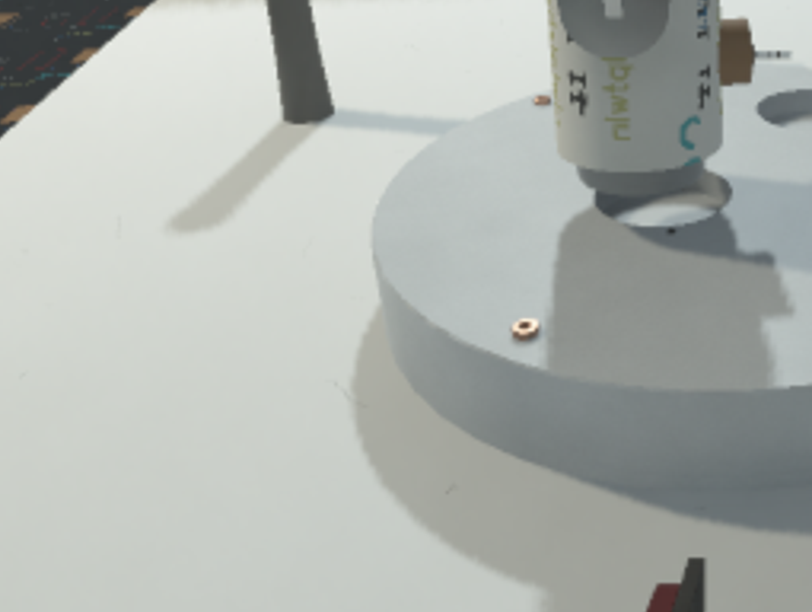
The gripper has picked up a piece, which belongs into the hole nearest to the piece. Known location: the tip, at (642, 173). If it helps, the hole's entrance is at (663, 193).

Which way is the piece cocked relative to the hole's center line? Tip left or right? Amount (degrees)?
0°

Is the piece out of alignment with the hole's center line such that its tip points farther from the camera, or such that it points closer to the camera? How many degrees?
closer, 5°

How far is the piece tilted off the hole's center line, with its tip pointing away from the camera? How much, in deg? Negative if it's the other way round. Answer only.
-5

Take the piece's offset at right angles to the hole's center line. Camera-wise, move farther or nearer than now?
Farther

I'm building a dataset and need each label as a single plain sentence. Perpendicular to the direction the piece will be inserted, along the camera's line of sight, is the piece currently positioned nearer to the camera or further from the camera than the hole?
It is positioned nearer to the camera.

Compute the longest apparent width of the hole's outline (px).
138 px

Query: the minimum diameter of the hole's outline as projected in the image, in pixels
61 px

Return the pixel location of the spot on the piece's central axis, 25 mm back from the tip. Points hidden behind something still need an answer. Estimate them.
(637, 64)

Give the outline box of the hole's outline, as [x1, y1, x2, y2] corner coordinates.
[594, 164, 732, 226]

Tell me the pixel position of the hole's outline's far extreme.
(661, 164)

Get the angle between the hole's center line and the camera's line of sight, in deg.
63°

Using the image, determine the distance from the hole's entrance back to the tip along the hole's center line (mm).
6.9 mm

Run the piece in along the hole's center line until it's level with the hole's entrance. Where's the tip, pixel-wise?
(643, 200)

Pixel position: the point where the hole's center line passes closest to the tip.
(662, 166)
